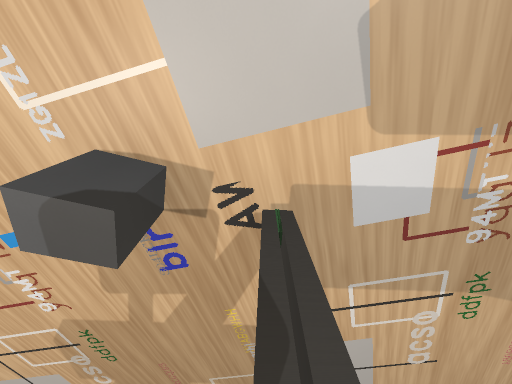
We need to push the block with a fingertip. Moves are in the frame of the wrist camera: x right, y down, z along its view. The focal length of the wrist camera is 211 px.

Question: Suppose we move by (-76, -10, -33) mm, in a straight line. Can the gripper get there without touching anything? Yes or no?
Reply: No

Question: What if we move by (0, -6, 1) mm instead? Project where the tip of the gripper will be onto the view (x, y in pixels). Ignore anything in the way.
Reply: (276, 209)

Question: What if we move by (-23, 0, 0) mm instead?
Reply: (233, 220)
